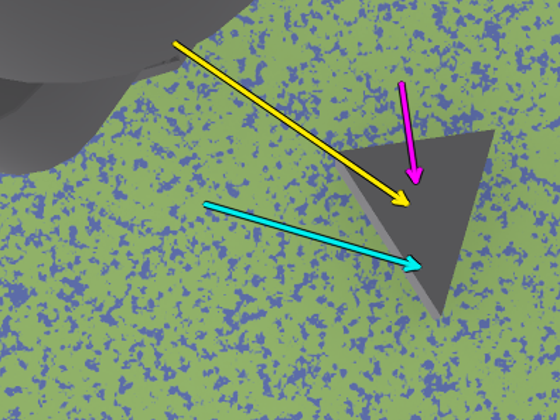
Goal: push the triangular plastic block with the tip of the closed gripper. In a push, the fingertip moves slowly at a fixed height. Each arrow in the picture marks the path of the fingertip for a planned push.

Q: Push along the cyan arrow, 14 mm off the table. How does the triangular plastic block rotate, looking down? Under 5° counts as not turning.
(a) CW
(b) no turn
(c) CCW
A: c

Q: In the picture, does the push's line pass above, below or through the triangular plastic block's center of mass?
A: Below it

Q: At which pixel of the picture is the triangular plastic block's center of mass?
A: (420, 205)

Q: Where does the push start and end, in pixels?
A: From (205, 204) to (418, 266)
